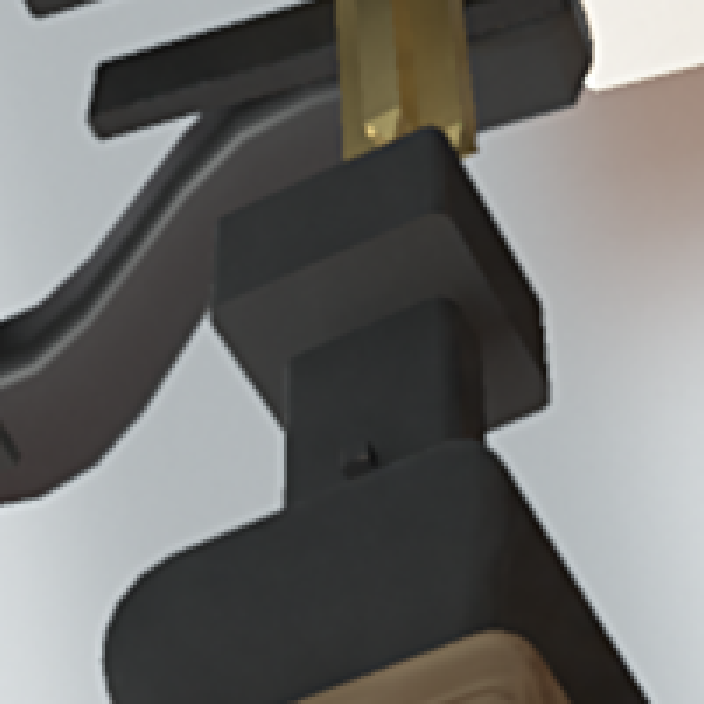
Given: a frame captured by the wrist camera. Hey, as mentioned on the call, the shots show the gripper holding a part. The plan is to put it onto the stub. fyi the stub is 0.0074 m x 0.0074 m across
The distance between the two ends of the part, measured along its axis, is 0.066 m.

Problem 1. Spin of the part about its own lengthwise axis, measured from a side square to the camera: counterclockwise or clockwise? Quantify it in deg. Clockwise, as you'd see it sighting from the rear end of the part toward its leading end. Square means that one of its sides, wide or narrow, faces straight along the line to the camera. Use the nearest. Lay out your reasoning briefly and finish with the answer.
Across its leading end, its midline runs from (269, 314) to (496, 216)
Square to the camera, that would run from (254, 268) to (508, 263)
So it's rolled about 26° counterclockwise
=> Counterclockwise, 26°
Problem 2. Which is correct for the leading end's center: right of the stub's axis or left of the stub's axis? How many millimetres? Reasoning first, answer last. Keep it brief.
Leading end at (381, 265), stub at (413, 176)
Gap along the axis ≈ 11.8 mm
Pushed straight on, it lands at (372, 139)
Its miss has a component of 37.5 px left
Scale that way ≈ 17.92 px/mm
Offset = 37.5 / 17.92 = 2.1 mm
=> Left, 2.1 mm
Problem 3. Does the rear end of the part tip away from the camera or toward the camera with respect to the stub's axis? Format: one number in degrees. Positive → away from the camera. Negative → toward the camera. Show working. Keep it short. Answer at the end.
If it were straight, the part would be seen about 36° from end-on
It's seen about 34° from end-on
Its rear end leans 36 - 34 = 2° toward the camera, so its leading end points away from the camera
=> -2
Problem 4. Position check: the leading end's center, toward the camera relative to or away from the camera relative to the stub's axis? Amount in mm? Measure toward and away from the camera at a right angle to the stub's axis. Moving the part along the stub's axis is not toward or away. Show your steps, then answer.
Leading end at (381, 265), stub at (413, 176)
Gap along the axis ≈ 11.8 mm
Pushed straight on, it lands at (372, 139)
Its miss has a component of 39.6 px toward the camera
Scale that way ≈ 15.31 px/mm
Offset = 39.6 / 15.31 = 2.6 mm
=> Toward, 2.6 mm
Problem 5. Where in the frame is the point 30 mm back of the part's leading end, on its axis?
(389, 655)
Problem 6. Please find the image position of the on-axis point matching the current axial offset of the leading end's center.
(424, 302)
